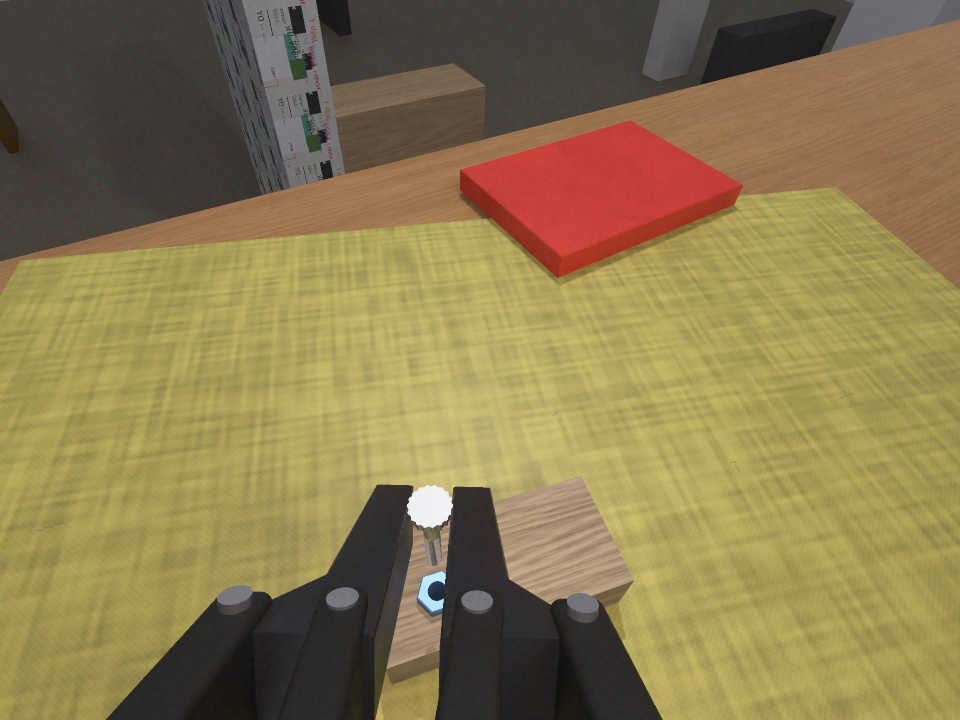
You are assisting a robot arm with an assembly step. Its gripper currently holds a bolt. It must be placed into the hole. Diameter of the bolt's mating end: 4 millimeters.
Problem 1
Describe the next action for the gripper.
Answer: It's lined up and straight, so slide it straight in.
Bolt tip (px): [434, 558]
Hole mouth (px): [437, 590]
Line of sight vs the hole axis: 18°
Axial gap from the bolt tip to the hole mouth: 24.9 mm
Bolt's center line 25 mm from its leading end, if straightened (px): [430, 514]
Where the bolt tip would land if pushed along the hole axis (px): [436, 591]
